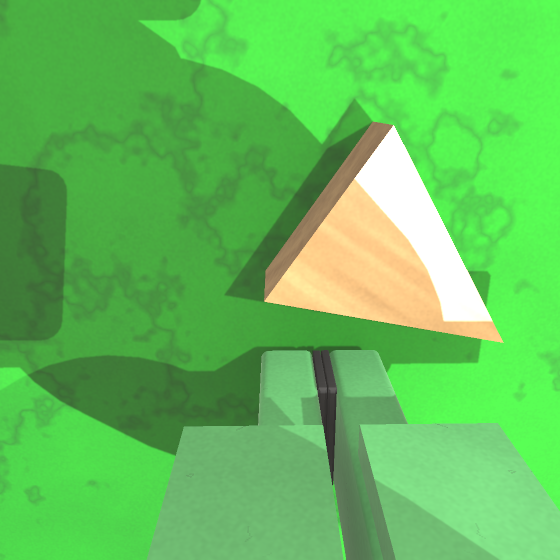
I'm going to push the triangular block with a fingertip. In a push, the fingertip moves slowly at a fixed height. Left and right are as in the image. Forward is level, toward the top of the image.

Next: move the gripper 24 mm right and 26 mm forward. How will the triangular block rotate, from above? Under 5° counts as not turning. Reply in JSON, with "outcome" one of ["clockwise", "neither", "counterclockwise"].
{"outcome": "counterclockwise"}
